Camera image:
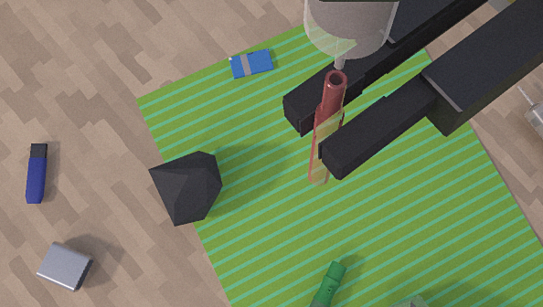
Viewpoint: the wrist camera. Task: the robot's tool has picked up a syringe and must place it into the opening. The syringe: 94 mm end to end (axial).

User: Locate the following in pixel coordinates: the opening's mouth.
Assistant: (336, 78)
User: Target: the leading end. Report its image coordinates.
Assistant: (338, 65)
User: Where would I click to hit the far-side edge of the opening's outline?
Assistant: (337, 72)
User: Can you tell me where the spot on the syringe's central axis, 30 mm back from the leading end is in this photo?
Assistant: (349, 7)
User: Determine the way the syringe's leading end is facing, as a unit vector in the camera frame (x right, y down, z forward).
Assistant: [0.00, 0.44, 0.90]
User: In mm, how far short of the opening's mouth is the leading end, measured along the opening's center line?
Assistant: 8.4 mm
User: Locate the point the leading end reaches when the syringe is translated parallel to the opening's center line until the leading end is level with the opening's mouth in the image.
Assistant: (336, 78)
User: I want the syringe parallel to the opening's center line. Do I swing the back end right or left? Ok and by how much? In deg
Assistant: 0 degrees
